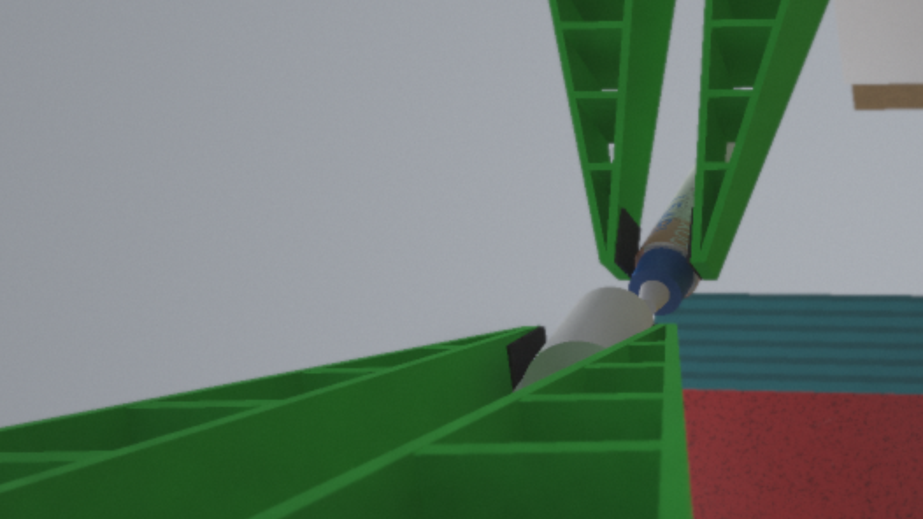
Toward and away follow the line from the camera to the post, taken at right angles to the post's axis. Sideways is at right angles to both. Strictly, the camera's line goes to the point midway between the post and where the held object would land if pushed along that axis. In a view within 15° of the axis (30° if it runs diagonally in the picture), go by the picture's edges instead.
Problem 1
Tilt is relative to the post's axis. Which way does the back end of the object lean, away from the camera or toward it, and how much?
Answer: Toward the camera, 20 degrees.

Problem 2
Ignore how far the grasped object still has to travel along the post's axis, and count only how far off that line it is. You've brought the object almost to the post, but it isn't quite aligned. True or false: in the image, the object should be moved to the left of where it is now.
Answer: False
